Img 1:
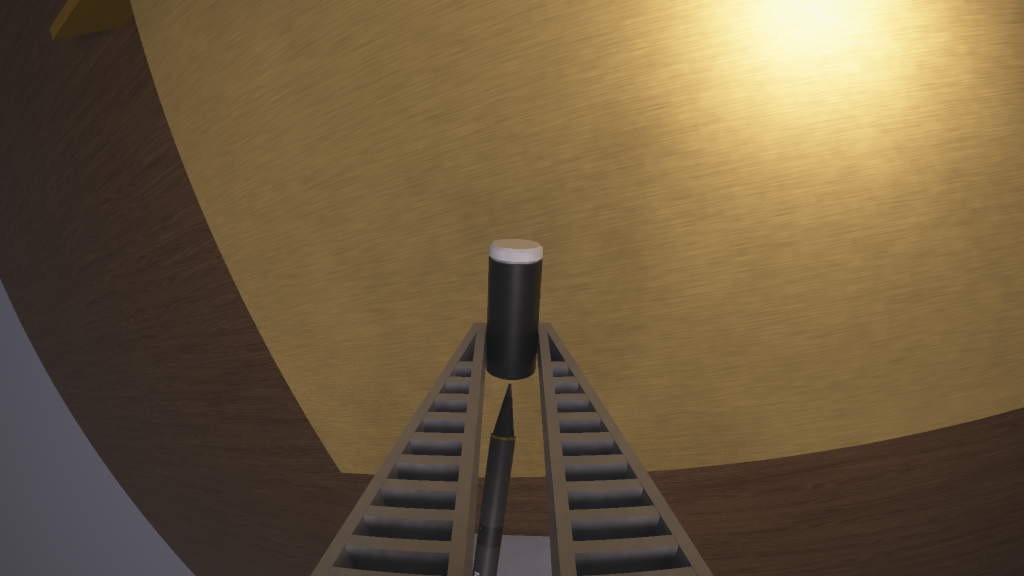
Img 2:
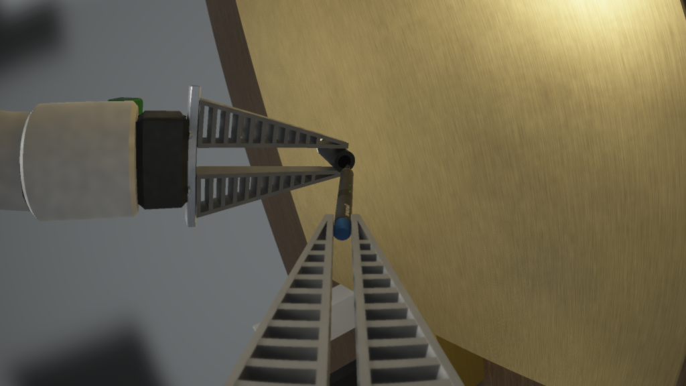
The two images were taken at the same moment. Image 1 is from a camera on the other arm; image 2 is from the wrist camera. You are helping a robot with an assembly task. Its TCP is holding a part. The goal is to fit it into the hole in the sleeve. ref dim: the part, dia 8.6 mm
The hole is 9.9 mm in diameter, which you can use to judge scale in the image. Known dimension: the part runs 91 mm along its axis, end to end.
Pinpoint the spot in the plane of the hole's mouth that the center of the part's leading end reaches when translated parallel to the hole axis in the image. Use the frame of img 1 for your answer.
(510, 369)
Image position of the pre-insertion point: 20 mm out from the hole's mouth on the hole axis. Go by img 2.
(355, 171)
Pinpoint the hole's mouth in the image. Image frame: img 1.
(510, 369)
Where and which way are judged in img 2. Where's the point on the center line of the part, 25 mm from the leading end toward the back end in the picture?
(346, 178)
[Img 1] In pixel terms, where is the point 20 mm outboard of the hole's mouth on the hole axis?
(508, 420)
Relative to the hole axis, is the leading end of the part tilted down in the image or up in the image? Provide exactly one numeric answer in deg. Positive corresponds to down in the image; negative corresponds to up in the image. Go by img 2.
-1
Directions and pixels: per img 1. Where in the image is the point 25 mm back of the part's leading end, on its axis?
(500, 455)
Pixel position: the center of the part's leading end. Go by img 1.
(510, 383)
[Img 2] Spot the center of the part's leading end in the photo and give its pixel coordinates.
(347, 164)
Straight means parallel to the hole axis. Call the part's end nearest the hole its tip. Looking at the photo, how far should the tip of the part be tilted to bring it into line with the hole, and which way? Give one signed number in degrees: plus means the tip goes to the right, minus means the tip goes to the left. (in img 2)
-24°
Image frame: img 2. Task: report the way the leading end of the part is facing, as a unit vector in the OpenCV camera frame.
[0.04, -0.43, 0.90]
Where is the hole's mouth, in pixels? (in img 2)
(344, 162)
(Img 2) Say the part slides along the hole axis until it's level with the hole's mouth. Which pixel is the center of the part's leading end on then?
(345, 162)
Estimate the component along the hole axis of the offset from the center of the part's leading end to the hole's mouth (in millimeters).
5.6 mm
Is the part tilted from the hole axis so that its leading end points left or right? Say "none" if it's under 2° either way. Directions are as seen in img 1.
right
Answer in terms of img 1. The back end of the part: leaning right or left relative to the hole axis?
left
